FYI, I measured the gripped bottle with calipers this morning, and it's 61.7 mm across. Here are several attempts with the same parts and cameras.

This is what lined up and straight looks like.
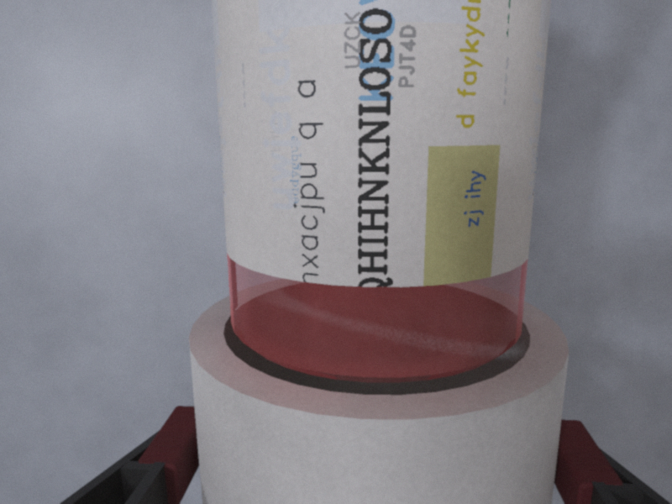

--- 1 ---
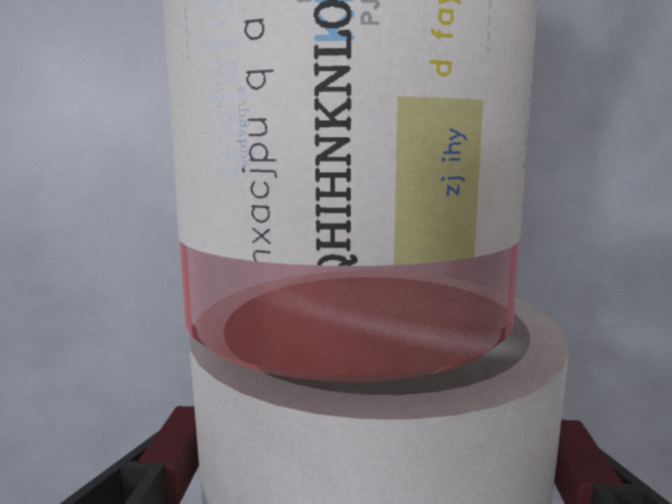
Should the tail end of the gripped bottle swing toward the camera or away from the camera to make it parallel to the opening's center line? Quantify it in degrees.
toward, 2 degrees
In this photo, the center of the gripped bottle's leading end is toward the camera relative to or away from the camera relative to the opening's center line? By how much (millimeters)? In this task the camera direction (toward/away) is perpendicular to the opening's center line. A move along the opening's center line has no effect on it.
toward, 11 mm
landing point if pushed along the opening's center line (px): (347, 340)
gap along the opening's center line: 5 mm

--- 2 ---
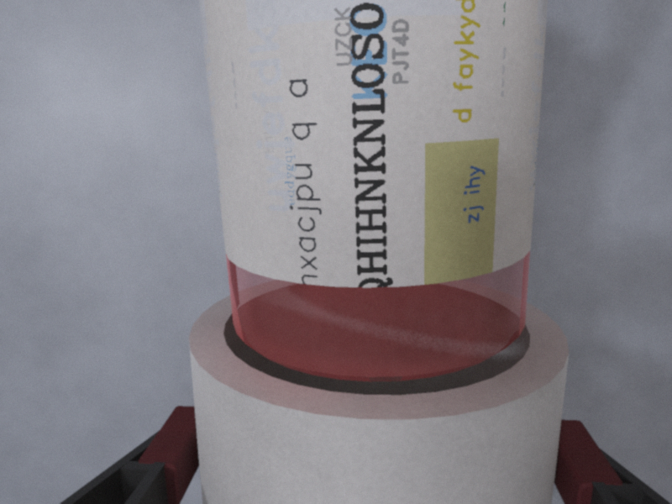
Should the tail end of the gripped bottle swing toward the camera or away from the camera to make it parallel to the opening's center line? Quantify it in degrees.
away, 2 degrees
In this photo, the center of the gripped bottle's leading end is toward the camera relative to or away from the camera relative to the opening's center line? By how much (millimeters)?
0 mm
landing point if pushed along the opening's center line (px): (375, 319)
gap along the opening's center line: 2 mm

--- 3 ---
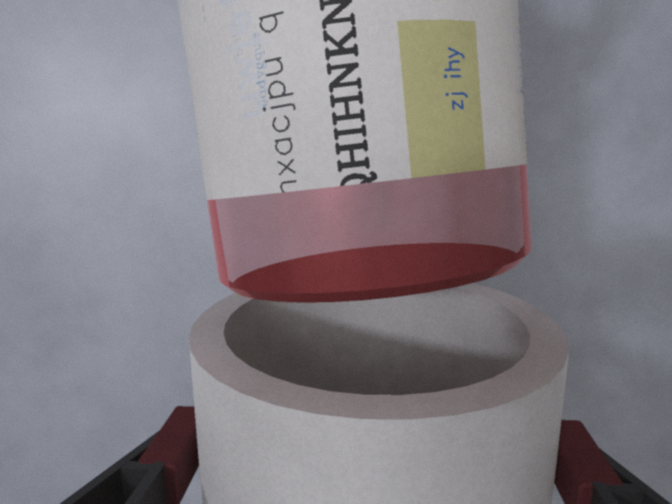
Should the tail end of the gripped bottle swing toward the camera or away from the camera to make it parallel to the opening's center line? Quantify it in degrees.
toward, 5 degrees
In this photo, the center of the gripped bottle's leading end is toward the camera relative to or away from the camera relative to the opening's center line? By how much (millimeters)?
toward, 5 mm
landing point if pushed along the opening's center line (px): (371, 327)
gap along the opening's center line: 14 mm
